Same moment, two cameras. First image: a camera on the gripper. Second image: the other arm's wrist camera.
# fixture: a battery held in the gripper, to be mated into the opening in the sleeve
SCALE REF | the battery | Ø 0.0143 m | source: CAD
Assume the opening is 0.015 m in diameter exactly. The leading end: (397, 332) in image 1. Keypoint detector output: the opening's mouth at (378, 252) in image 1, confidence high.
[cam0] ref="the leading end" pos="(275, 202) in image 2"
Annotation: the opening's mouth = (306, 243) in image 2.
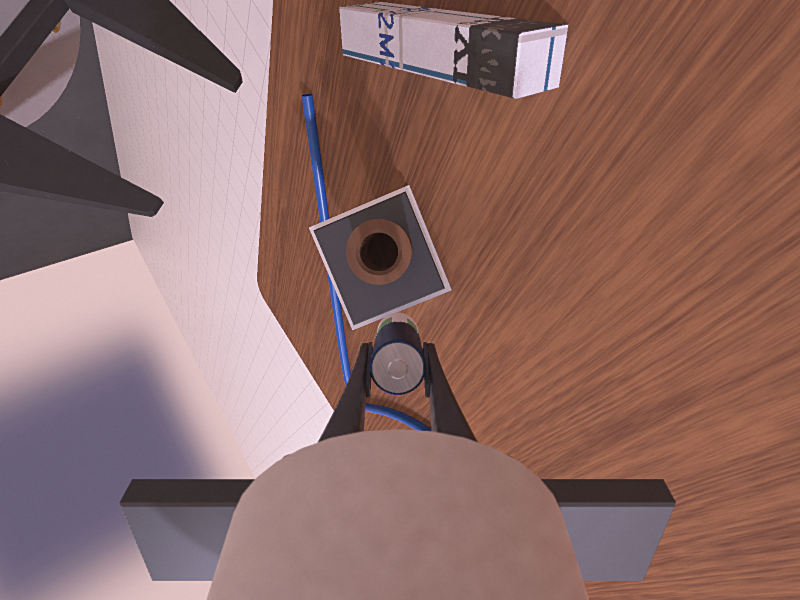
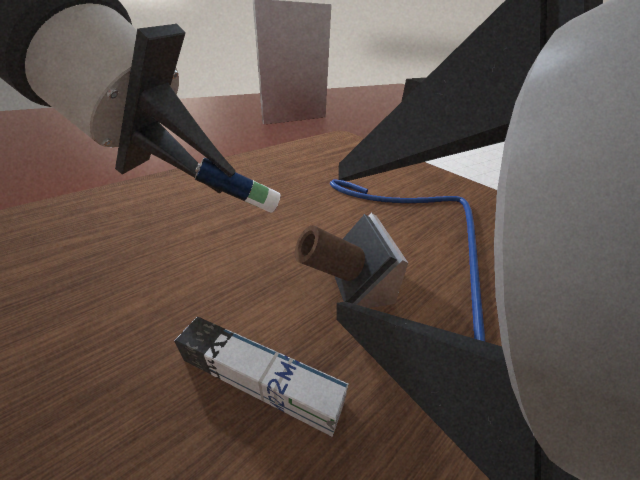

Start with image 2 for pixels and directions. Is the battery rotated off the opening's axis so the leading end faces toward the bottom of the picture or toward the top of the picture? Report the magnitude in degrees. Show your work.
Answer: Leading end at (275, 202)
50 mm back along its center line: (199, 168)
If it were straight, that would be at (200, 166)
The difference has a component of 2.3 px toward the bottom of the picture
At about 1.74 px/mm, that's 2.3 / 1.74 = 1.3 mm
Its tail end leans asin(1.3 / 50) = 1° that way, so its leading end points toward the top of the picture
Answer: Up, 1°
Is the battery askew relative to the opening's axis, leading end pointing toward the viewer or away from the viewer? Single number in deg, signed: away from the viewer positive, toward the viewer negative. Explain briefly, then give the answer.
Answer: If it were straight, the battery would be seen about 70° from end-on
It's seen about 72° from end-on
Its tail end leans 72 - 70 = 2° away from the viewer, so its leading end points toward the viewer
Answer: -2
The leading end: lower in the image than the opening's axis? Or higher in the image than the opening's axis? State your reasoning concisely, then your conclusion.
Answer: Leading end at (275, 202), opening at (306, 243)
Gap along the axis ≈ 20.8 mm
Pushed straight in, it lands at (300, 215)
Its miss has a component of 23.5 px toward the top of the picture
Scale that way ≈ 1.5 px/mm
Offset = 23.5 / 1.5 = 15.7 mm
Answer: Higher
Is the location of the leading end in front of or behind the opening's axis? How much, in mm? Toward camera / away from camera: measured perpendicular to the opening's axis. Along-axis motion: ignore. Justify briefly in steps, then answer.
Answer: Leading end at (275, 202), opening at (306, 243)
Gap along the axis ≈ 20.8 mm
Pushed straight in, it lands at (300, 215)
Its miss has a component of 16.5 px away from the viewer
Scale that way ≈ 0.68 px/mm
Offset = 16.5 / 0.68 = 24.3 mm
Answer: Behind, 24.3 mm
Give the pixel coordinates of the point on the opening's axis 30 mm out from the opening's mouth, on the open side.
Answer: (264, 225)
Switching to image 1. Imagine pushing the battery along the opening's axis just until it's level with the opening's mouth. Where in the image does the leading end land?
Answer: (399, 323)
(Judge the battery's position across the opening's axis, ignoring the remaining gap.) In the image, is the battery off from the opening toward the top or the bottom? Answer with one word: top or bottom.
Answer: bottom
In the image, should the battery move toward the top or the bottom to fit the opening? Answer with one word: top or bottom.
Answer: top
